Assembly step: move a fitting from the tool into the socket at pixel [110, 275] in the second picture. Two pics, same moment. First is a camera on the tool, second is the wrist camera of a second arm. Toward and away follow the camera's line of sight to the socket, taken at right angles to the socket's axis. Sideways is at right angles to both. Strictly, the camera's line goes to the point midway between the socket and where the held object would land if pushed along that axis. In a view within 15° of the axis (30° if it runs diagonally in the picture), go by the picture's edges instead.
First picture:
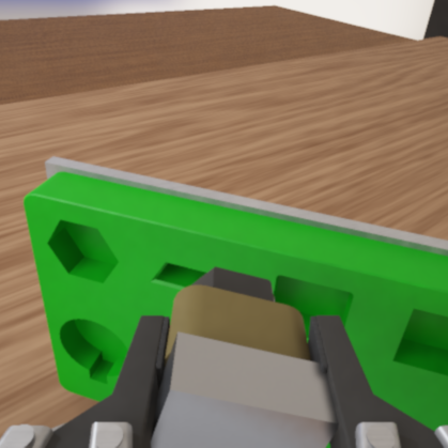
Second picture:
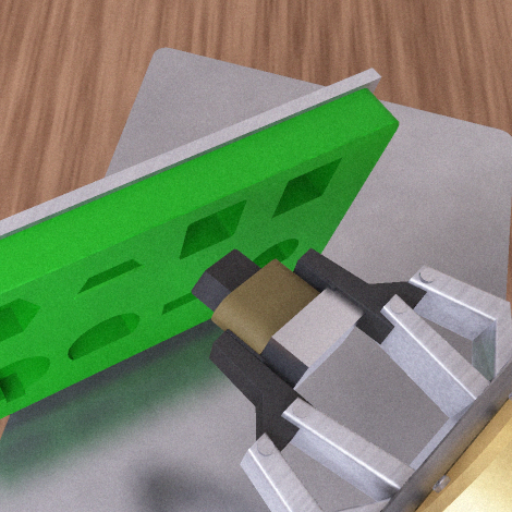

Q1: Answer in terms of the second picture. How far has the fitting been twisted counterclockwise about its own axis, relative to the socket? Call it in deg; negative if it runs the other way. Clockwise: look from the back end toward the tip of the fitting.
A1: -13

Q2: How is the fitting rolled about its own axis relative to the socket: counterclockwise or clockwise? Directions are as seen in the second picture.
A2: clockwise

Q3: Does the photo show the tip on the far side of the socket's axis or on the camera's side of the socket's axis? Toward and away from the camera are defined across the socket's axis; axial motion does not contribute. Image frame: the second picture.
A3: camera's side

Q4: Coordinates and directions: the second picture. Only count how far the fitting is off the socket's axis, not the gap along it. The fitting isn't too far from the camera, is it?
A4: No, it isn't.

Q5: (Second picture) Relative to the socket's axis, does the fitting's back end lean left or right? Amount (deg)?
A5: right, 16°

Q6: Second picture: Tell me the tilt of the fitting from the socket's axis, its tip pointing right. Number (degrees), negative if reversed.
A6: -16

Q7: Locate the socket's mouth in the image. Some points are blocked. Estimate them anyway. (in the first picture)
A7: (189, 280)

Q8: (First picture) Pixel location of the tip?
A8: (238, 283)

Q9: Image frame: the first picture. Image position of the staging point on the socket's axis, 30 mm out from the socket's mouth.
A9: (155, 342)

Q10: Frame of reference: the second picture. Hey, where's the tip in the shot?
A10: (216, 266)

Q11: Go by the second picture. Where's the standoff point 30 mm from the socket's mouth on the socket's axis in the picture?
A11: (151, 341)

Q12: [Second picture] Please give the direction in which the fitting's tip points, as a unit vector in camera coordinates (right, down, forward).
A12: [-0.68, -0.62, 0.38]

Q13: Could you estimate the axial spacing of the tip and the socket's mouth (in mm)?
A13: 26.2 mm

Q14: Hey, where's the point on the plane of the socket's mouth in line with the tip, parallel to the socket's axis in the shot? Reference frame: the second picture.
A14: (175, 207)

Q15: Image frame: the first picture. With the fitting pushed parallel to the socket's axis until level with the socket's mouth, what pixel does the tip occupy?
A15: (259, 230)

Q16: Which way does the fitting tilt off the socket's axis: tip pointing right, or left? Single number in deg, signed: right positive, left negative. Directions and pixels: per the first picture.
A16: -15
